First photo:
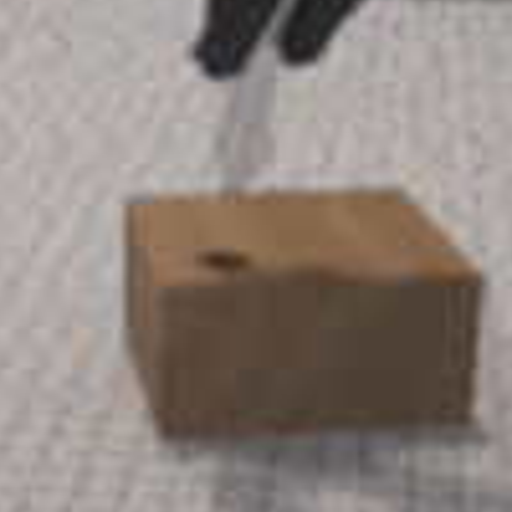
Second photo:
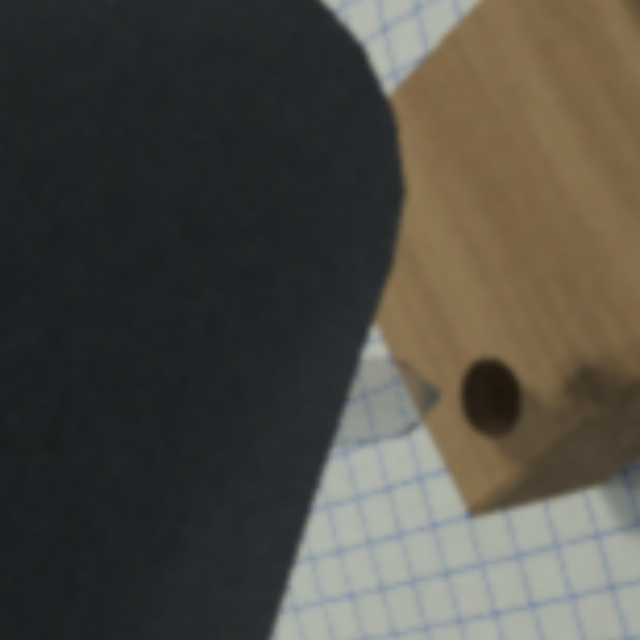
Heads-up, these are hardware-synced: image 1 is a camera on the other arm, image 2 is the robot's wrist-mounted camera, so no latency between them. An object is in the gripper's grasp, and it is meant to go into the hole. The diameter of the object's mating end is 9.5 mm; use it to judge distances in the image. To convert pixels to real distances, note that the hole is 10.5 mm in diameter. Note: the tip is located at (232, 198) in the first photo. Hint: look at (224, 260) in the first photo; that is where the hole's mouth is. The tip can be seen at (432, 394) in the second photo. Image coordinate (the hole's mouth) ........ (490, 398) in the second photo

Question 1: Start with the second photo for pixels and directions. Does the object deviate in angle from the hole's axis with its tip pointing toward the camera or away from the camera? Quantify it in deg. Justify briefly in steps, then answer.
If it were straight, the object would be seen about 43° from end-on
It's seen about 36° from end-on
Its back end leans 43 - 36 = 7° toward the camera, so its tip points away from the camera
Final answer: 7 degrees away
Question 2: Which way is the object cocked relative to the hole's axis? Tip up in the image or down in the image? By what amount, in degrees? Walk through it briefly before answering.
Tip at (432, 394)
10 mm back along its center line: (381, 399)
If it were straight, that would be at (374, 402)
The difference has a component of 1.8 px up in the image
At about 8.78 px/mm, that's 1.8 / 8.78 = 0.2 mm
Its back end leans asin(0.2 / 10) = 1° that way, so its tip points down in the image
Final answer: 1 degree down
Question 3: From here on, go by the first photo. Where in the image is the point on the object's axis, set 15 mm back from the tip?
(245, 117)
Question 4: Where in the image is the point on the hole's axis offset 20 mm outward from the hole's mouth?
(227, 153)
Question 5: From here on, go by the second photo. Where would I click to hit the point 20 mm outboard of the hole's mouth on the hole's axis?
(379, 413)
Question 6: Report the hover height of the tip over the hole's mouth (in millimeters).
11.3
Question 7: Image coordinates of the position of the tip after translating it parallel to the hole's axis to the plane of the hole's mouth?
(493, 386)
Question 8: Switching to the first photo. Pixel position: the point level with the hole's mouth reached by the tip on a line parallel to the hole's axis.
(230, 258)
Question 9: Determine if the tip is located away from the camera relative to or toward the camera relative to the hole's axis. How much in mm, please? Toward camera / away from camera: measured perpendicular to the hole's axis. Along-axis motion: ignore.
1.1 mm away
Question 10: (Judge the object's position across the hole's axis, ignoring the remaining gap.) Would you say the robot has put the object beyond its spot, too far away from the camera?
Yes
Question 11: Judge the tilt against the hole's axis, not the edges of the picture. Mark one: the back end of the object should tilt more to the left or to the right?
left
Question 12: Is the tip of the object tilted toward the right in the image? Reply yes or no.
no
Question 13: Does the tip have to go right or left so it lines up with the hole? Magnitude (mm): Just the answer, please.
1.0 mm left
